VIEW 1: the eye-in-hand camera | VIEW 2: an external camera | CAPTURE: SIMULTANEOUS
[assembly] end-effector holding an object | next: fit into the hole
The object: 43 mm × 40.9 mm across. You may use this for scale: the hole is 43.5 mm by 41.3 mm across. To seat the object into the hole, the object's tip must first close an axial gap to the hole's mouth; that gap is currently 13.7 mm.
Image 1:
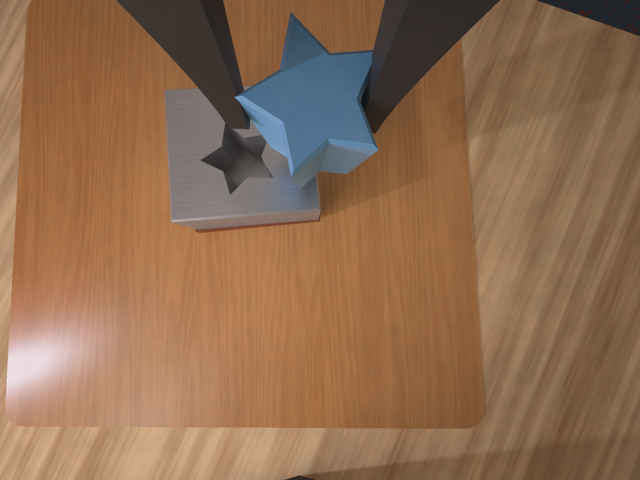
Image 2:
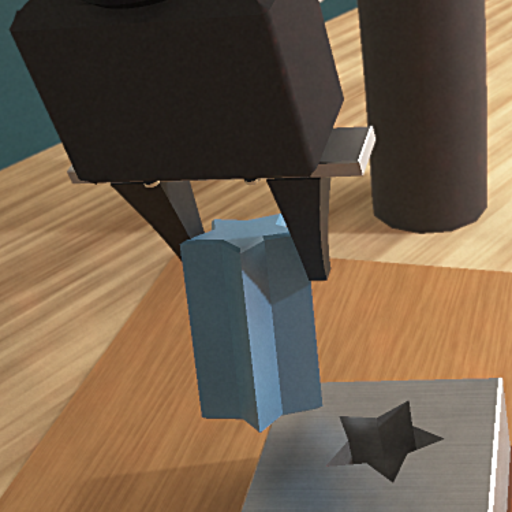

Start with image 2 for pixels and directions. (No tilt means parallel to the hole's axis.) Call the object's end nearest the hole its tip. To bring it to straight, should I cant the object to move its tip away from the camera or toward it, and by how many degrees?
Tip away from the camera, 11°

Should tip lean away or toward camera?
away

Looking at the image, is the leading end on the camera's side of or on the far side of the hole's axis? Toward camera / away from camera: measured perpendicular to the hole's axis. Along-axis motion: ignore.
far side

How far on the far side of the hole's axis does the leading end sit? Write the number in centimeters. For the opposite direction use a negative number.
+1.72

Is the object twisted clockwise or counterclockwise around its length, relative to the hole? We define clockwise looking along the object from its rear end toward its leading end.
clockwise

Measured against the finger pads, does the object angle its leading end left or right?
left

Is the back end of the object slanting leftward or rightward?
It slants rightward.

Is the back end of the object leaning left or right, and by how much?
Right, 6°
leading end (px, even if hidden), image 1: (313, 148)
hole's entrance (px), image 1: (239, 157)
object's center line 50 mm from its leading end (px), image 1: (314, 118)
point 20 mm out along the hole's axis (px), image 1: (229, 141)
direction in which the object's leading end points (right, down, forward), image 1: [-0.04, -0.15, 0.99]
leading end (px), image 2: (263, 405)
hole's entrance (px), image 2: (382, 439)
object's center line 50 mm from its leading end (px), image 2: (249, 276)
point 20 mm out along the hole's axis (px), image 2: (374, 395)
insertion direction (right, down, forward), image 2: [0.13, 0.88, 0.46]
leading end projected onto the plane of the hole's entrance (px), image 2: (270, 435)
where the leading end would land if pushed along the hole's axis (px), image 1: (312, 158)

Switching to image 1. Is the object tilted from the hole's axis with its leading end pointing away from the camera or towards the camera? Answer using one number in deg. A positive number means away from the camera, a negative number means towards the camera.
+12

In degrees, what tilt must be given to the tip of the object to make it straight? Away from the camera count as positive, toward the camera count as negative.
-12°
